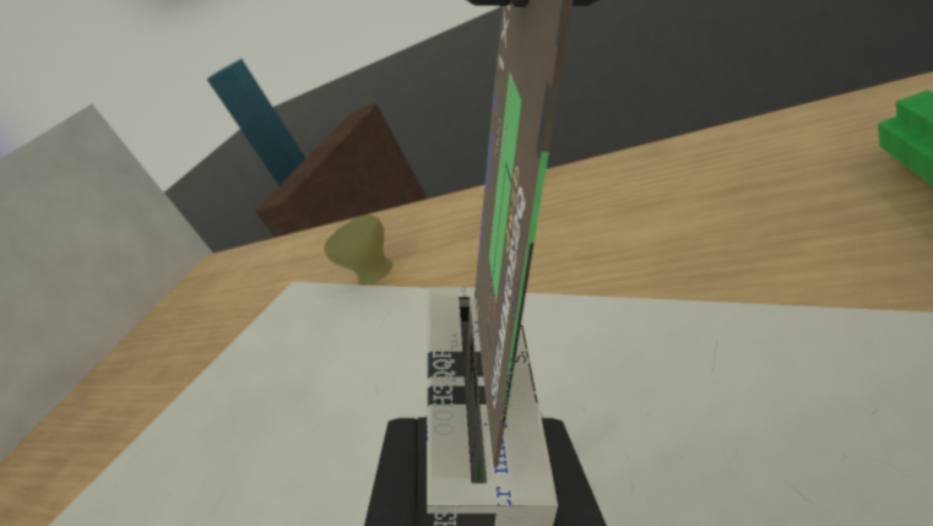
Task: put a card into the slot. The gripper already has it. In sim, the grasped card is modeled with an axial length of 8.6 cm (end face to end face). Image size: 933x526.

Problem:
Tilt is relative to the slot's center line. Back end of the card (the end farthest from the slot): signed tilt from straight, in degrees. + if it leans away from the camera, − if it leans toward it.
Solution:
2°
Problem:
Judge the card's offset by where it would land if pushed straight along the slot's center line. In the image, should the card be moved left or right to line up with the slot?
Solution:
Left
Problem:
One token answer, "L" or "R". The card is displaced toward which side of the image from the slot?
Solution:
R
